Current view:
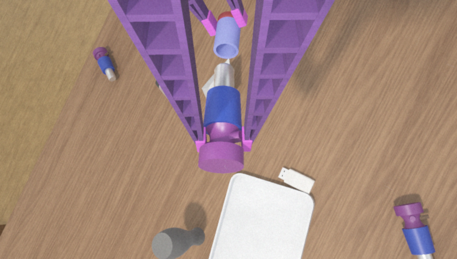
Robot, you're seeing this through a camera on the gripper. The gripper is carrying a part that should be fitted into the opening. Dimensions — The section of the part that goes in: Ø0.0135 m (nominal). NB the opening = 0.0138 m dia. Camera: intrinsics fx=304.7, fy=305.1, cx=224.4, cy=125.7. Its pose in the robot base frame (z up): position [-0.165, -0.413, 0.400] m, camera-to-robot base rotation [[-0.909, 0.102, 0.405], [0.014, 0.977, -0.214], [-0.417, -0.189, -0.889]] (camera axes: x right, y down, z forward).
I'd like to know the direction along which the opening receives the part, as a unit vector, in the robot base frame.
[0.00, -0.97, -0.26]

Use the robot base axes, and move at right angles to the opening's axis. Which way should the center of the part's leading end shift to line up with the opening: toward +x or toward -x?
-x

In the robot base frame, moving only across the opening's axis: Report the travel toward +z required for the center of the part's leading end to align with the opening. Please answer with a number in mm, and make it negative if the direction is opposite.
4

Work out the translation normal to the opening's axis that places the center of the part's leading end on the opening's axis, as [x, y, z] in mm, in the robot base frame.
[-1.8, -1.1, 4.2]

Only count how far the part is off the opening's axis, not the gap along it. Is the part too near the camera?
No

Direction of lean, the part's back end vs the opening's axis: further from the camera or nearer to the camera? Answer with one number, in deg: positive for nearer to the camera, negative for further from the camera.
0

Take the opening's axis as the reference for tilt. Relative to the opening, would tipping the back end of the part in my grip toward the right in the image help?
No

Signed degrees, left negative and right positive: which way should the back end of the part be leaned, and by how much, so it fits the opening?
-4°
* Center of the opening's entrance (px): (225, 50)
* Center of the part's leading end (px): (224, 68)
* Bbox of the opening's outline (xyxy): [216, 43, 235, 57]
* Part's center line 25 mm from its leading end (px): (223, 99)
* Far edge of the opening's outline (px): (225, 57)
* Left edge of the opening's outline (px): (215, 49)
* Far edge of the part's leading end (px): (223, 73)
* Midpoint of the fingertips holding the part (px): (224, 144)
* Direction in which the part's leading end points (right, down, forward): [0.03, -0.90, 0.44]
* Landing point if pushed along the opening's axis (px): (226, 55)
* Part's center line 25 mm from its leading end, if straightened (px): (220, 99)
